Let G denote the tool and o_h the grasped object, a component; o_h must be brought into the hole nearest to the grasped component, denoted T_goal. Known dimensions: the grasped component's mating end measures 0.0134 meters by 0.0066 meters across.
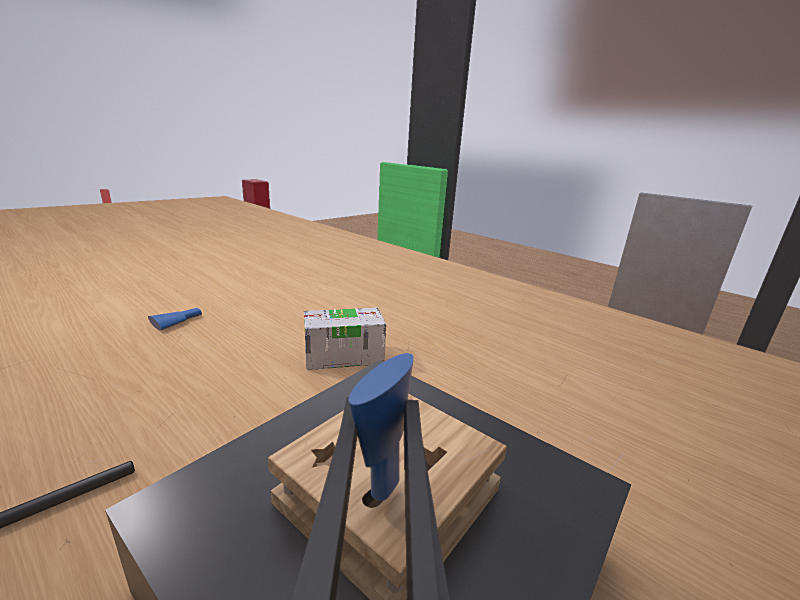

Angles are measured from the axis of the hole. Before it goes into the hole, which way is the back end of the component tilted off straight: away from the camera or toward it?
The back end is tilted 3° away from the camera.
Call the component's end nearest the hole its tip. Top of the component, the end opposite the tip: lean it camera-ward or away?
Camera-ward
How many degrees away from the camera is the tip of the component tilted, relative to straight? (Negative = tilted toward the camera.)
-3°
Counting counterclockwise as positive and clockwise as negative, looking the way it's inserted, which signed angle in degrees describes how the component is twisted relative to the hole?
11°
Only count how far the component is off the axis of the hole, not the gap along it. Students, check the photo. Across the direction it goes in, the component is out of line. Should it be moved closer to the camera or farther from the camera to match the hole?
Farther
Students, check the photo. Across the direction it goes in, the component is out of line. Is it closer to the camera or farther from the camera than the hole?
Closer
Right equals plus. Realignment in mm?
-2.5 mm
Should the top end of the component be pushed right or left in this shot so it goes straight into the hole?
Right.
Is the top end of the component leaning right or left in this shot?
Left.
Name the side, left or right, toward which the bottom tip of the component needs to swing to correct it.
left
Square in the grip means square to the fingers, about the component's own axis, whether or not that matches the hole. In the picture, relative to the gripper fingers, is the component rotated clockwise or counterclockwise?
It's rotated clockwise.
